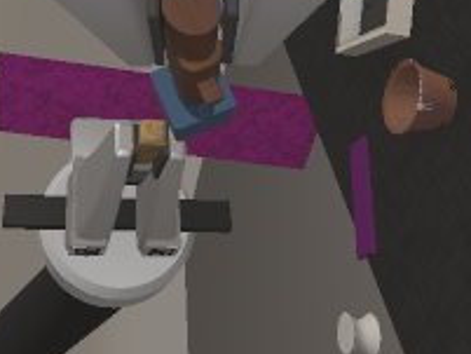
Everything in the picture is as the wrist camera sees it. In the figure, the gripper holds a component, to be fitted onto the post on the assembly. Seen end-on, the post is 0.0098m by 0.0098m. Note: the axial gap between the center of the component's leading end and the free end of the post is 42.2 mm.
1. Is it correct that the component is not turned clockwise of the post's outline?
Yes

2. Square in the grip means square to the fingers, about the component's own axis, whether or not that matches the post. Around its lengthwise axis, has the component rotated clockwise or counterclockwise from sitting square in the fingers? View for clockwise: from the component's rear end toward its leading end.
counterclockwise

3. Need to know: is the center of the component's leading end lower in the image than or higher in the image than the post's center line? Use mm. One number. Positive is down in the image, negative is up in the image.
2.8

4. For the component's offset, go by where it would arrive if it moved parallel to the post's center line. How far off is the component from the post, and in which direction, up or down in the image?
2.8 mm down

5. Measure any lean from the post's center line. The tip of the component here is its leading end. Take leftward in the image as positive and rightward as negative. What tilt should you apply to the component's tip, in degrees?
15°

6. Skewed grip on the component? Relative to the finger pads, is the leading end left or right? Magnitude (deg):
0°
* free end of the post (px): (154, 131)
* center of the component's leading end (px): (193, 104)
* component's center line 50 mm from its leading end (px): (191, 33)
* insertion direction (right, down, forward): [-0.22, 0.30, 0.93]
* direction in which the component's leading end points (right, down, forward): [0.03, 0.30, 0.95]
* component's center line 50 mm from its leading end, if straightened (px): (247, 35)
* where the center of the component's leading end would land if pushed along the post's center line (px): (165, 139)
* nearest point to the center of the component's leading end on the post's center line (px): (179, 94)
